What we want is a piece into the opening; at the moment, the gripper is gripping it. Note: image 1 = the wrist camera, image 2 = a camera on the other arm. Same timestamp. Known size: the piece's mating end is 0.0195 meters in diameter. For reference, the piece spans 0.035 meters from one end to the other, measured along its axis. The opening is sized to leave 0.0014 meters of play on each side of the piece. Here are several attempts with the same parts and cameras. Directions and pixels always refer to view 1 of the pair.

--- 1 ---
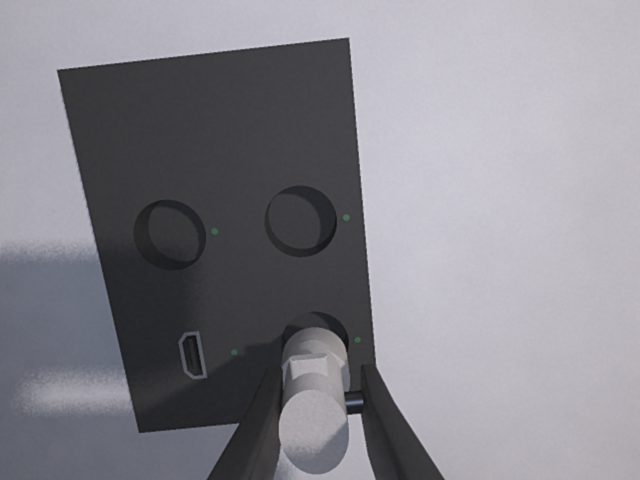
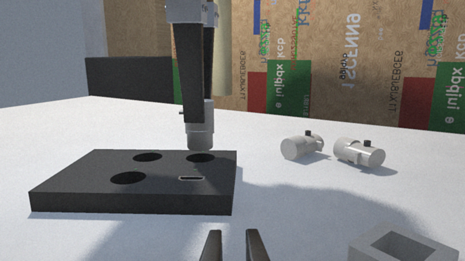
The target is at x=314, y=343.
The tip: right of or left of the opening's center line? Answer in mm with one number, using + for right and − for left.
0.0
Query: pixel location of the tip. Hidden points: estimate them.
x=314, y=355
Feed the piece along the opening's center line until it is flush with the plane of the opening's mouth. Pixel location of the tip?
x=314, y=343

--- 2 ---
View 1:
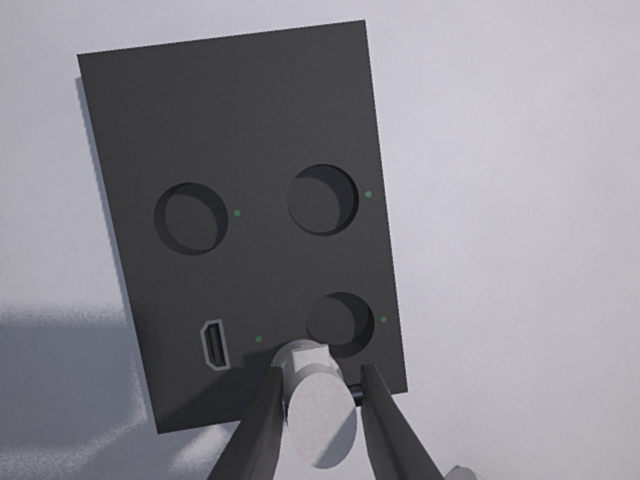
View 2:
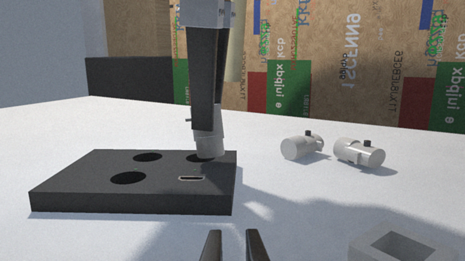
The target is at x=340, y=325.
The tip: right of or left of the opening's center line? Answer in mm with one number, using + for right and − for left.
-14.5
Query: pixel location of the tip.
x=301, y=370
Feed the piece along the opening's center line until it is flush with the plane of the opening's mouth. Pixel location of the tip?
x=301, y=361

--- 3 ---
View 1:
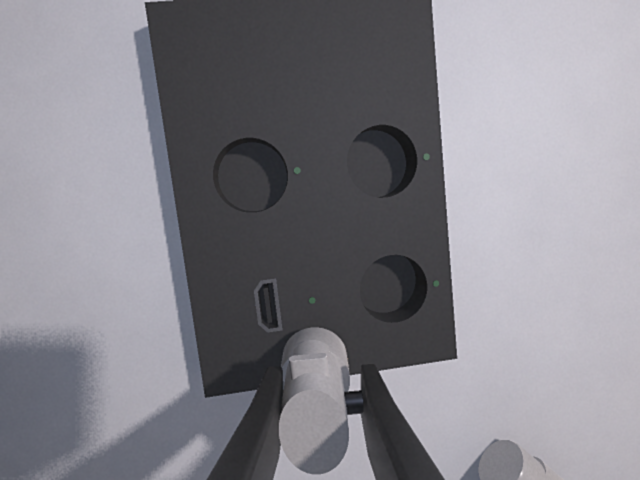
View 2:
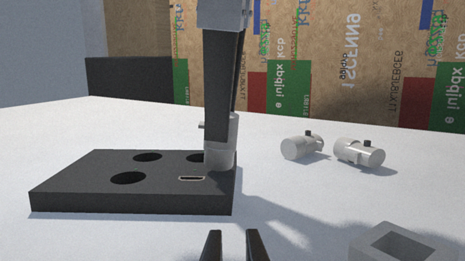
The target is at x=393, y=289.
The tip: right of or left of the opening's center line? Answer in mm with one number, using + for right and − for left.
-26.0
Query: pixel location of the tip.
x=314, y=355
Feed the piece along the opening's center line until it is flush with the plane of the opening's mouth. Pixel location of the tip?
x=313, y=349

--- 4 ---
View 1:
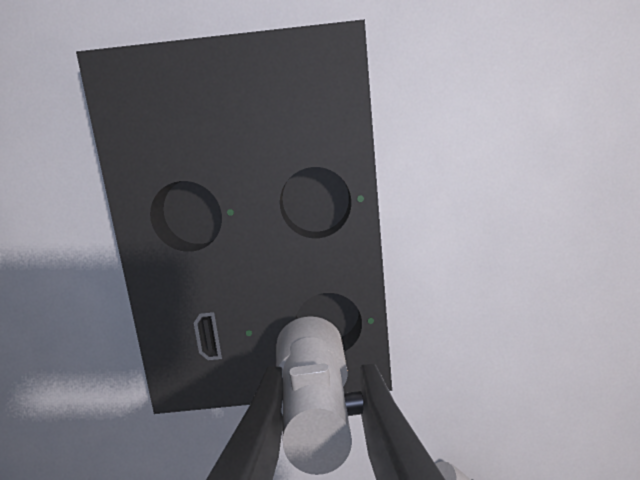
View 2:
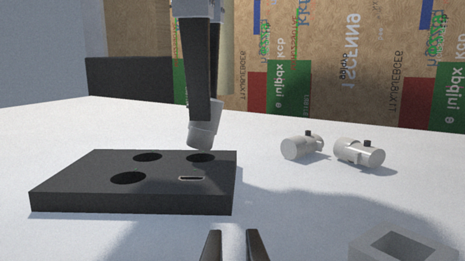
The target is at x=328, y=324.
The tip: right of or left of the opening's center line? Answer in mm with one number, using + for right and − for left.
-6.3
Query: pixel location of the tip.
x=309, y=341
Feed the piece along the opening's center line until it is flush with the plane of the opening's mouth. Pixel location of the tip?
x=309, y=326
